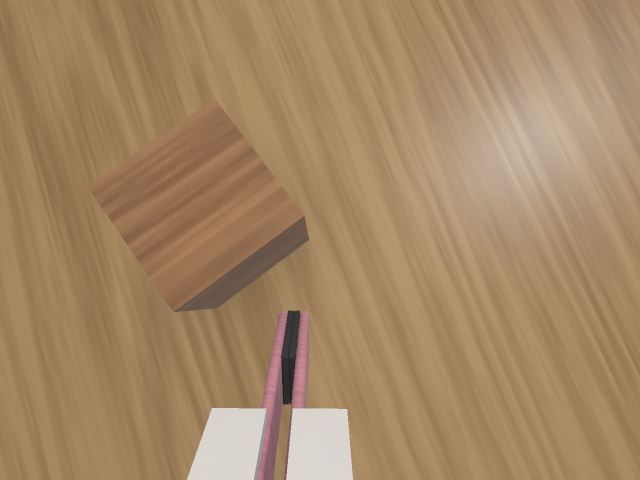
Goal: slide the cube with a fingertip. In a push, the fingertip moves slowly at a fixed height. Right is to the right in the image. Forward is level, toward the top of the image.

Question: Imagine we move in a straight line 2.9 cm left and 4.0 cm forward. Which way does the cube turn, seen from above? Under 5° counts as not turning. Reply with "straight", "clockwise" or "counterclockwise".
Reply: straight
